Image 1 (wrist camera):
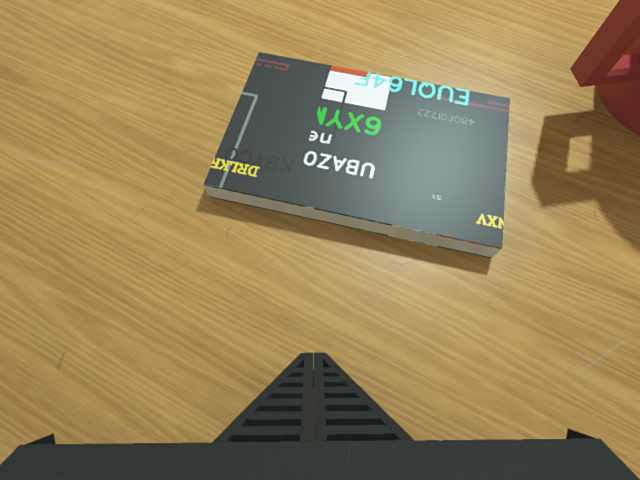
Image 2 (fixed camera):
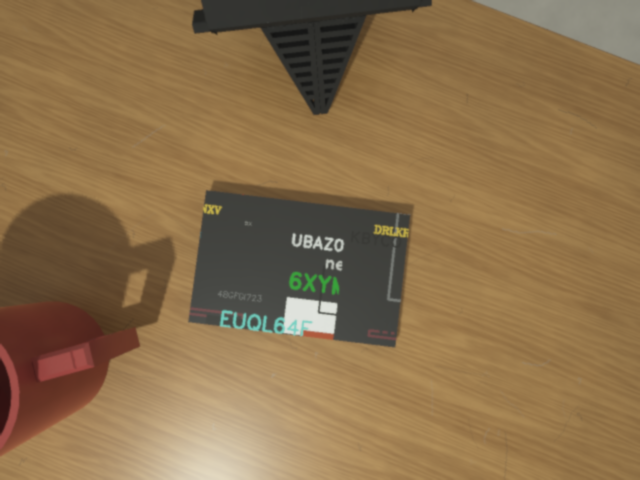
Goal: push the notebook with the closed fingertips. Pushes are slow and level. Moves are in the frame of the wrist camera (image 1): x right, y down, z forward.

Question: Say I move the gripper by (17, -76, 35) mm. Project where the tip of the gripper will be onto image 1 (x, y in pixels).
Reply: (351, 174)

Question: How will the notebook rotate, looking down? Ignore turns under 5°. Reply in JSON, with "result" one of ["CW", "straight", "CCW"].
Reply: {"result": "straight"}

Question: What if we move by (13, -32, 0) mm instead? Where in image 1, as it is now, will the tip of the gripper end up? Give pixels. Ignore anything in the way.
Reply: (348, 274)

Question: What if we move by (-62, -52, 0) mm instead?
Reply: (149, 221)

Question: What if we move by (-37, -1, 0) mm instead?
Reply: (214, 357)
